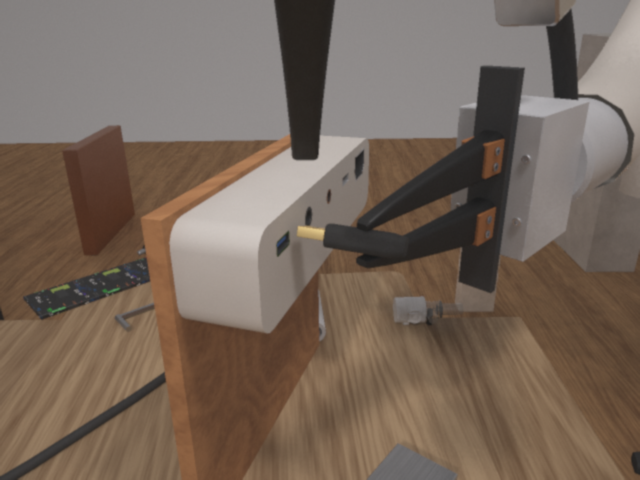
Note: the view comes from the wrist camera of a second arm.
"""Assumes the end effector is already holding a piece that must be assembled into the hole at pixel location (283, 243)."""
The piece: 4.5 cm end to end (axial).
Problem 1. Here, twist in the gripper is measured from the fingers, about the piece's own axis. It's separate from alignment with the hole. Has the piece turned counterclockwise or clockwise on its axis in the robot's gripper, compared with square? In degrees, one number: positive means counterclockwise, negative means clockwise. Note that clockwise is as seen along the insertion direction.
-21
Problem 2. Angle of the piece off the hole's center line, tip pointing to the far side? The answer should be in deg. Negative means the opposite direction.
-1
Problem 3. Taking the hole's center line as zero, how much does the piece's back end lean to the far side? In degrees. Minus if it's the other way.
1
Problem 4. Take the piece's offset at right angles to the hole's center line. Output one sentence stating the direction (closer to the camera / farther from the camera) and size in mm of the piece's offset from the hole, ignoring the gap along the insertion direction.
The piece is 11.4 mm farther from the camera.
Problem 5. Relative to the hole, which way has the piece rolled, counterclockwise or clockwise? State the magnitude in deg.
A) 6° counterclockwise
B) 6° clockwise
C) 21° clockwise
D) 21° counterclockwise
C
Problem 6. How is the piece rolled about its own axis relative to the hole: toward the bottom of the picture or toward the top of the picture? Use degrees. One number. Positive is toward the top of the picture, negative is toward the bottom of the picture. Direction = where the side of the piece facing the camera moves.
21
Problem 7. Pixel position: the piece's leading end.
[301, 230]
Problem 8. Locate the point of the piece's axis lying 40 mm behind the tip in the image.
[394, 245]
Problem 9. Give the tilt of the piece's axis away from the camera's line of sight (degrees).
72°
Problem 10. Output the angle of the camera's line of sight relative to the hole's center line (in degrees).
69°
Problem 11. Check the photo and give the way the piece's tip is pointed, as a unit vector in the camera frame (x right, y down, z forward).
[-0.95, -0.15, 0.28]
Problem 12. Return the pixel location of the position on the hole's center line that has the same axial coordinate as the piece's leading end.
[290, 244]
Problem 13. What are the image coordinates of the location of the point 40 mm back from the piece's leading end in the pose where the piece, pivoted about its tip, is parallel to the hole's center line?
[394, 241]
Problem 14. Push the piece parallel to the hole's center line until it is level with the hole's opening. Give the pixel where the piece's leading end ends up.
[294, 230]
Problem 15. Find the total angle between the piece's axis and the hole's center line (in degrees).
3°
